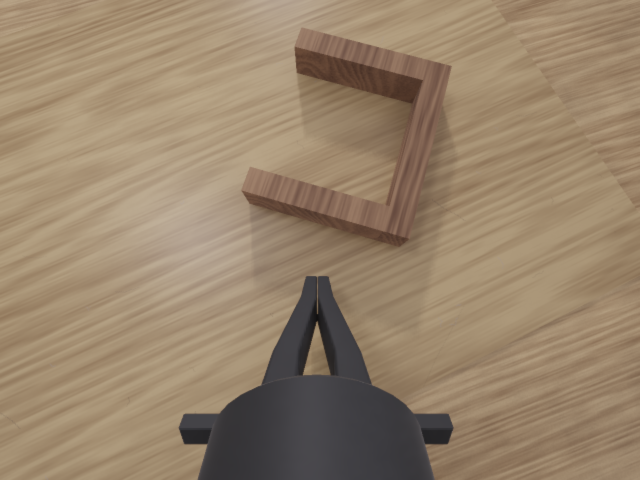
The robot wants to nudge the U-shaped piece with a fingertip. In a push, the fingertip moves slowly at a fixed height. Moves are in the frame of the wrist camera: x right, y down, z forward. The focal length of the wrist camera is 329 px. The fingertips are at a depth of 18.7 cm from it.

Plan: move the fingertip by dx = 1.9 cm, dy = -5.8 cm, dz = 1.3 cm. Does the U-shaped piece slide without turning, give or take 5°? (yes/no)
yes
